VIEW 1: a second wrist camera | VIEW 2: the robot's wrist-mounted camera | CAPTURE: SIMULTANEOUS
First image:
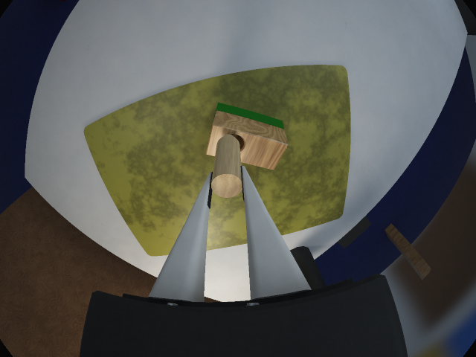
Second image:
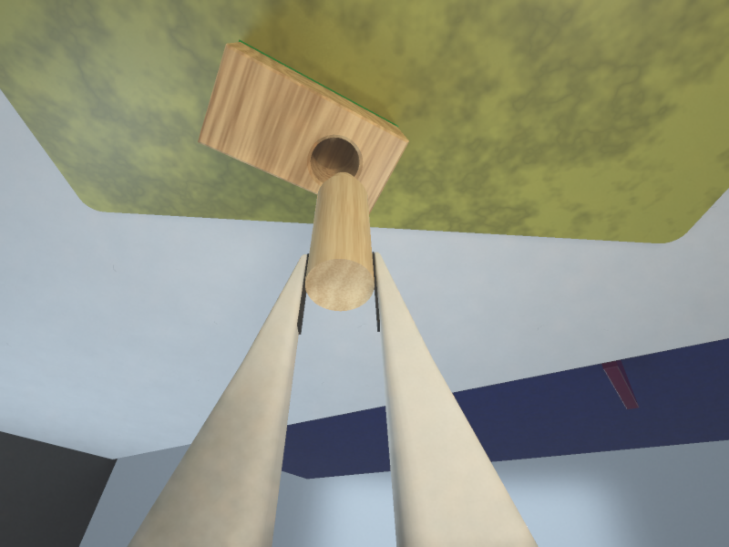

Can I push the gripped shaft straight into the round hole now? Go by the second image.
Not yet. Tilt the gripped shaft's back end 5.1 degrees to the right and 6.5 degrees toward the viewer, pivoting on its tip. Move the gripped shaft 2.4 mm to the left and 11.0 mm toward the viewer. Then guide it straight in.
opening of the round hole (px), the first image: [233, 143]
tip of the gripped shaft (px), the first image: [228, 139]
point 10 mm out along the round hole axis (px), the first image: [233, 148]
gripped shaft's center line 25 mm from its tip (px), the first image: [228, 150]
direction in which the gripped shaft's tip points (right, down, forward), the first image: [-0.03, -0.63, 0.78]
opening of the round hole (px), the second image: [335, 163]
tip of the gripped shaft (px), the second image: [343, 185]
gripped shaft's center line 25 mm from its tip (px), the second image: [342, 208]
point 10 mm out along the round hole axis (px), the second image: [336, 169]
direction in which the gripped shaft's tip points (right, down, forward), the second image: [-0.03, -0.63, 0.78]
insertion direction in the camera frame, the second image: [-0.10, -0.53, 0.84]
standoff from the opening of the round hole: 5.1 mm
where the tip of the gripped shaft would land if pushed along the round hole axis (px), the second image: [342, 182]
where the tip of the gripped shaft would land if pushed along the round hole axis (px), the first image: [228, 137]

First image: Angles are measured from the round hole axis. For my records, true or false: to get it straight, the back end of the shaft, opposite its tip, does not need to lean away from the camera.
False

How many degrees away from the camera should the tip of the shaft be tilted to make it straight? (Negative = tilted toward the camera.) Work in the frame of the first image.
-7.9°
